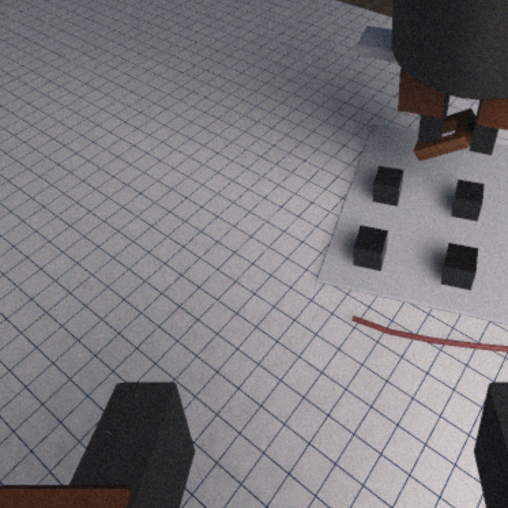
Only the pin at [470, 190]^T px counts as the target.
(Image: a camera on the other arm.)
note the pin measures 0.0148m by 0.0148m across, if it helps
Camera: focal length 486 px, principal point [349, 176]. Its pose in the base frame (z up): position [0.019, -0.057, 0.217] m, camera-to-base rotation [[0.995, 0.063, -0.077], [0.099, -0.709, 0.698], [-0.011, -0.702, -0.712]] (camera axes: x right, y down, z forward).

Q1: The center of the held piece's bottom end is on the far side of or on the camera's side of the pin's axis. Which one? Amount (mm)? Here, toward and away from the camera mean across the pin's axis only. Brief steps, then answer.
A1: Bottom at [448, 139], pin at [470, 190]
Gap along the axis ≈ 28.9 mm
Pushed straight on, it lands at [441, 178]
Its miss has a component of 6.7 px away from the camera
Scale that way ≈ 1.27 px/mm
Offset = 6.7 / 1.27 = 5.3 mm
=> far side, 5.3 mm
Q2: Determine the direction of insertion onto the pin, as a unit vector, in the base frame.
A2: [0.00, 0.00, -1.00]
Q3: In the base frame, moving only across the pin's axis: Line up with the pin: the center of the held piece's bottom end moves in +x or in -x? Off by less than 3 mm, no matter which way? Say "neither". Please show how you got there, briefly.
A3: Move right ≈ 16.7 mm, along [0.98, -0.19, 0.00]
Move away from the camera ≈ -5.3 mm, along [0.19, 0.98, 0.00]
x: 16.7 × 0.98 + -5.3 × 0.19 = 15.4 mm
=> +x
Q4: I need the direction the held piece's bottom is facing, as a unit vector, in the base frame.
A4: [0.51, -0.21, -0.83]
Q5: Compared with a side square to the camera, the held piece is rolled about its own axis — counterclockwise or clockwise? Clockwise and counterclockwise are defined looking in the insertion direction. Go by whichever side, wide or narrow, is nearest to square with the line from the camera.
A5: clockwise
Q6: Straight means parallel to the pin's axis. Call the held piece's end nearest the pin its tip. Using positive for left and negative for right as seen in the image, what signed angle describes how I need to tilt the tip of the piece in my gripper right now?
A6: 33°
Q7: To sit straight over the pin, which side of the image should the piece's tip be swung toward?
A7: Left
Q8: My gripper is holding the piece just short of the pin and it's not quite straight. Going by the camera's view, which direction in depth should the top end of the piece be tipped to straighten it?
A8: Toward the camera
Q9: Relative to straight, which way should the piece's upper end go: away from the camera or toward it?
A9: Its upper end should go toward the camera.
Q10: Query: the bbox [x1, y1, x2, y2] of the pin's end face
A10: [455, 179, 484, 203]
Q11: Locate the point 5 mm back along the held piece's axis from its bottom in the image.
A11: [444, 132]
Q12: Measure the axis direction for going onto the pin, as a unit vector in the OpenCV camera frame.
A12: [0.01, 0.70, 0.71]
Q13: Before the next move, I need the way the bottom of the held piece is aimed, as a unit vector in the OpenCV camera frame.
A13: [0.50, 0.76, 0.41]
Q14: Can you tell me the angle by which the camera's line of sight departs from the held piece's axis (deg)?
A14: 64 degrees
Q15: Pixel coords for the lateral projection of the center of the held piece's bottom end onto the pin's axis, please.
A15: [479, 152]
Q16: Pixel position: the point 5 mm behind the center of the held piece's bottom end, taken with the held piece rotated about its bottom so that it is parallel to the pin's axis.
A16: [449, 132]
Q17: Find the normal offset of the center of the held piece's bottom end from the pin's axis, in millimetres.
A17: 17.6 mm
